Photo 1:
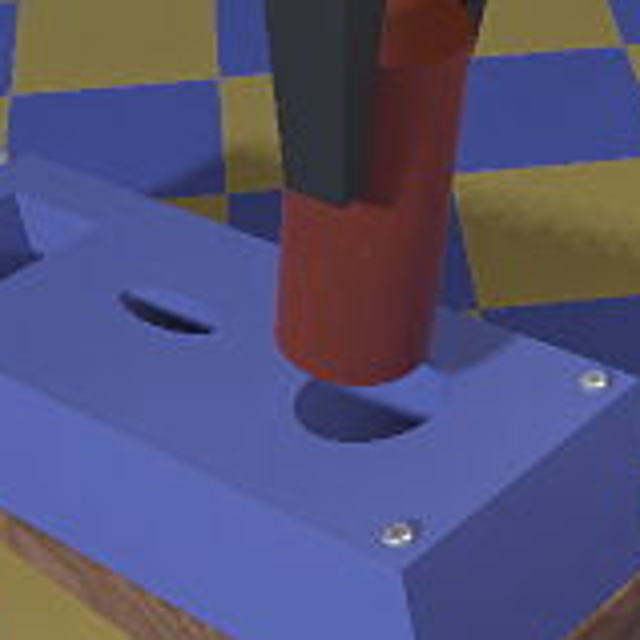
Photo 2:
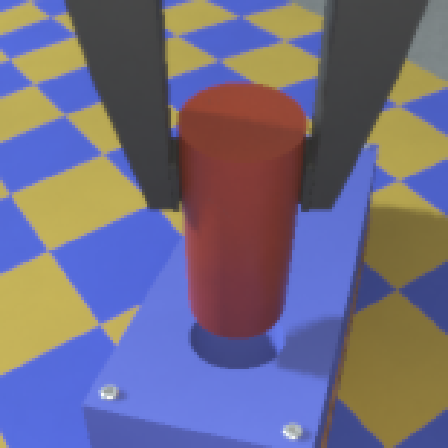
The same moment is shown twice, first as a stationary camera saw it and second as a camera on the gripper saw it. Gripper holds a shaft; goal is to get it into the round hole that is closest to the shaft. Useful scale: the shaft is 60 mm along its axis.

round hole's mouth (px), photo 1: (371, 395)
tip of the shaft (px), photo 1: (353, 334)
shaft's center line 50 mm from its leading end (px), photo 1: (379, 76)
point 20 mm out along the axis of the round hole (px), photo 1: (352, 295)
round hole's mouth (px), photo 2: (237, 336)
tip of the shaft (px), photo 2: (237, 298)
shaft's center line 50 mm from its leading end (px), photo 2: (241, 155)
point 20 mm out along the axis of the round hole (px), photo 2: (238, 277)
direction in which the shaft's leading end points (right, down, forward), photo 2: [0.00, 0.54, 0.84]
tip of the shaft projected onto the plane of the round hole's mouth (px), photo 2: (236, 332)
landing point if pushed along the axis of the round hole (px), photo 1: (365, 394)

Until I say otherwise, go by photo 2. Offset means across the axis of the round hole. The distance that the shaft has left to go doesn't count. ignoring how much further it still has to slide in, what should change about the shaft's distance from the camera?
make it closer

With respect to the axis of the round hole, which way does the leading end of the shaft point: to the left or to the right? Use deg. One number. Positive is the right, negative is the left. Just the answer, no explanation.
-0.5

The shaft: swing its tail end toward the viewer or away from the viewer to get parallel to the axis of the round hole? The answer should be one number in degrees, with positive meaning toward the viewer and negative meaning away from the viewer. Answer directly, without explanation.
-15.8

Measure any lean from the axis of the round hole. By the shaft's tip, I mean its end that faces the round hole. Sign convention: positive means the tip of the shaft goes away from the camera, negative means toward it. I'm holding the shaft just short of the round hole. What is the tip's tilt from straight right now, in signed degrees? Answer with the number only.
15.8

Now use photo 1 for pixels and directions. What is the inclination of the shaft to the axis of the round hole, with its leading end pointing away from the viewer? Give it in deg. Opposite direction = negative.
9.1

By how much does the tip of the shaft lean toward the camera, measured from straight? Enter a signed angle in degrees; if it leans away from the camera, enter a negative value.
-9.1°
